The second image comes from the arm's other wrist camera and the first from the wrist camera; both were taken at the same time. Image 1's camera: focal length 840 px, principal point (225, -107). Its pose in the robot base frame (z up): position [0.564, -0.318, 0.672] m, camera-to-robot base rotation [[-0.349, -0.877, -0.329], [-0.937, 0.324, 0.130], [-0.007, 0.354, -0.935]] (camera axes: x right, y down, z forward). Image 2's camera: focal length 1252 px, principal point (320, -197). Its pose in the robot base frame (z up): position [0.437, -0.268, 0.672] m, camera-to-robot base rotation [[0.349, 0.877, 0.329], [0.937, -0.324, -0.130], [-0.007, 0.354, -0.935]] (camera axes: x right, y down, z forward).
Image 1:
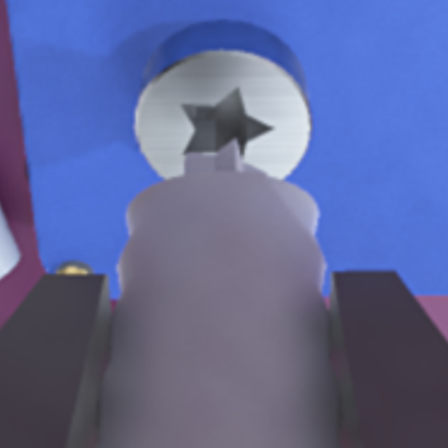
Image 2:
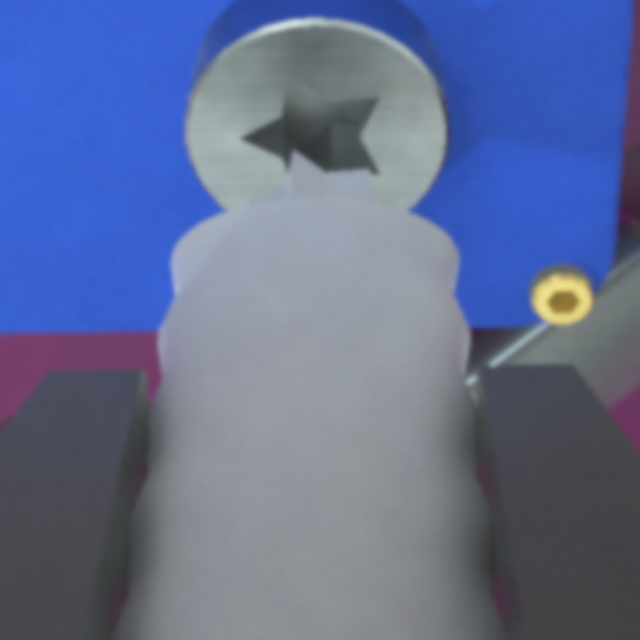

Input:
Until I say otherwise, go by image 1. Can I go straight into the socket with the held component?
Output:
Yes. It's lined up and straight, so push it straight in.
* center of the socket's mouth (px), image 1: (223, 129)
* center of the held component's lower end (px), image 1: (222, 172)
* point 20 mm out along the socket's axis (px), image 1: (221, 239)
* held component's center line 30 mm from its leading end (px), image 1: (219, 392)
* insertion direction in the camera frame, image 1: [0.01, -0.35, 0.94]
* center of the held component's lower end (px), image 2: (315, 201)
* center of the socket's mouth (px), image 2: (316, 137)
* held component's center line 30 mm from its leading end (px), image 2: (310, 524)
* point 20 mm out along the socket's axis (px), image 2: (314, 299)
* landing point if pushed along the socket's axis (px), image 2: (316, 137)
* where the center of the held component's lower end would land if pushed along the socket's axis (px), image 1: (223, 129)
